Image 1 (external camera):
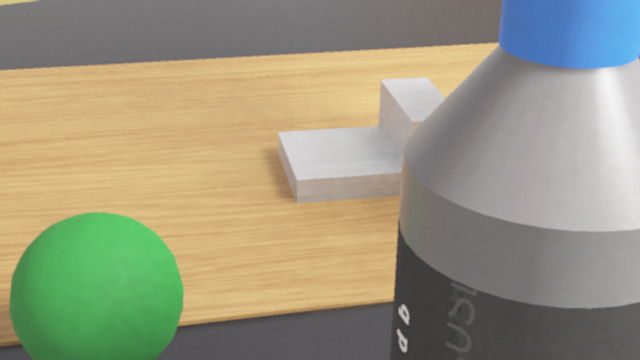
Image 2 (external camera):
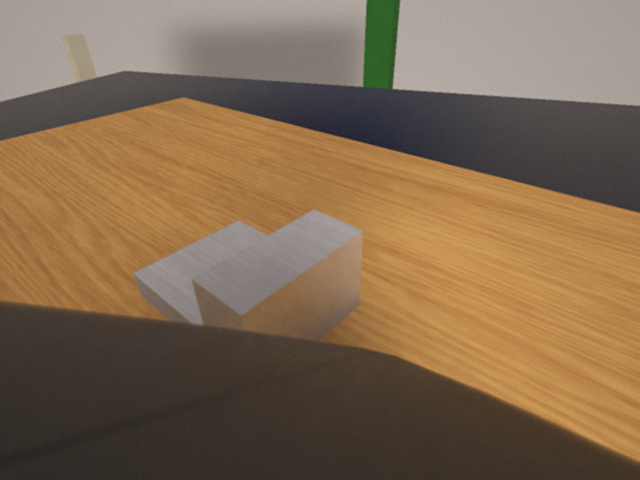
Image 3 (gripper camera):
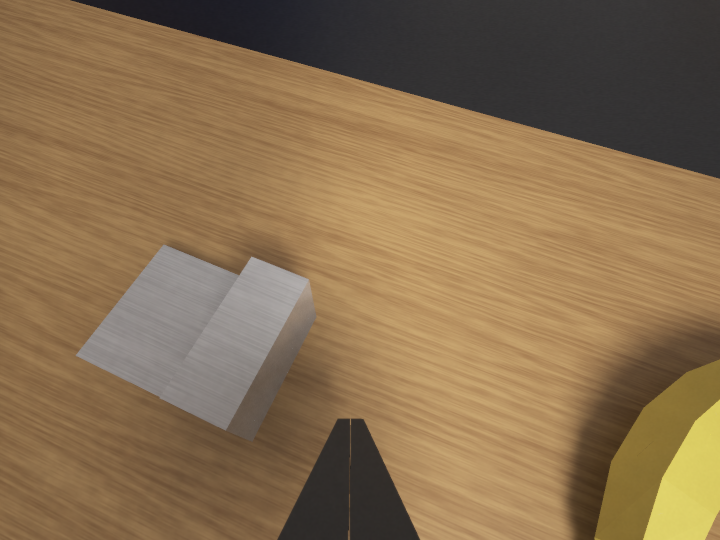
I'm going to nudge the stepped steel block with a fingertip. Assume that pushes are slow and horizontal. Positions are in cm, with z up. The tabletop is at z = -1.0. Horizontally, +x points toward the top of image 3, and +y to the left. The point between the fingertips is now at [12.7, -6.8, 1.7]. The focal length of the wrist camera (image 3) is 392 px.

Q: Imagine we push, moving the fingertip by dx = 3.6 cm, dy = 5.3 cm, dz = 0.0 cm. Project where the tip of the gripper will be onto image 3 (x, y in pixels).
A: [215, 330]

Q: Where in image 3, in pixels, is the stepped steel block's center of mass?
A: [220, 338]

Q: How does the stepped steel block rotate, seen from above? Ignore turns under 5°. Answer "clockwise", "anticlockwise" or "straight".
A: straight
